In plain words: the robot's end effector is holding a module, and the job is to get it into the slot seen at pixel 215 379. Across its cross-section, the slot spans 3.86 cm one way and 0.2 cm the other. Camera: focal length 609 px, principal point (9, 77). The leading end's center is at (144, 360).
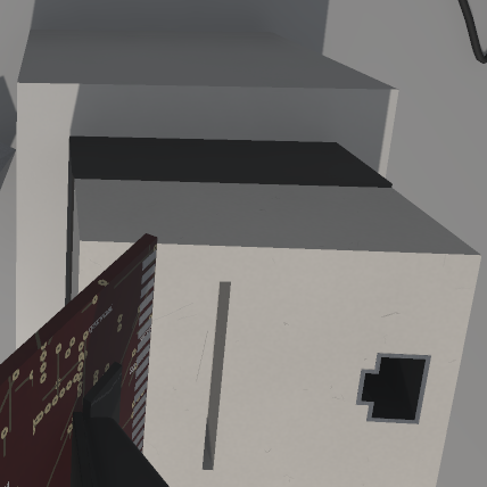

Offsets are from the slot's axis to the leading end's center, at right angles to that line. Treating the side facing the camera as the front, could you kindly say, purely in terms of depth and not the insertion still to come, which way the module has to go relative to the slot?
Toward the back
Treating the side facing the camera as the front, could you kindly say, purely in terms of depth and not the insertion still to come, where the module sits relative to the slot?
In front of it
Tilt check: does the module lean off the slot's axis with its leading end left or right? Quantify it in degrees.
Right, 34°
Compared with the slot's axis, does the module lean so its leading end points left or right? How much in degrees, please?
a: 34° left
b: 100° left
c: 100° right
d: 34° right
d
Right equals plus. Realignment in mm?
9.6 mm
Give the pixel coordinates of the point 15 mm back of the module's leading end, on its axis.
(84, 433)
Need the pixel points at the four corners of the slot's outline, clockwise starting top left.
(219, 281), (231, 281), (213, 470), (202, 469)
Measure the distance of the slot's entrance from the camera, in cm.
12.5 cm
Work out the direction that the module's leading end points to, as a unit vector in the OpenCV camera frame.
[0.63, -0.22, 0.75]
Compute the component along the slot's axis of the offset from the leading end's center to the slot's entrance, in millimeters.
22.2 mm
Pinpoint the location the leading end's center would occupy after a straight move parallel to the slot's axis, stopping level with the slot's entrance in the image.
(125, 271)
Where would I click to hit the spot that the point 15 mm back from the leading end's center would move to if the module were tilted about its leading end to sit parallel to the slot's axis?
(163, 452)
